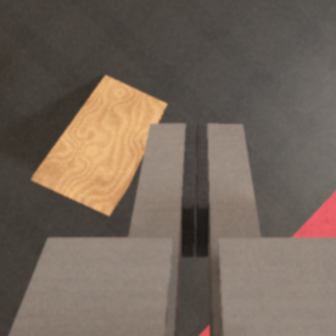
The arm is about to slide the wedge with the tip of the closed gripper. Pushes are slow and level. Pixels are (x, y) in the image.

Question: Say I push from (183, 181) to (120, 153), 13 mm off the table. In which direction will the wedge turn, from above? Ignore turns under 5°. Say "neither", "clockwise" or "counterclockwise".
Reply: neither
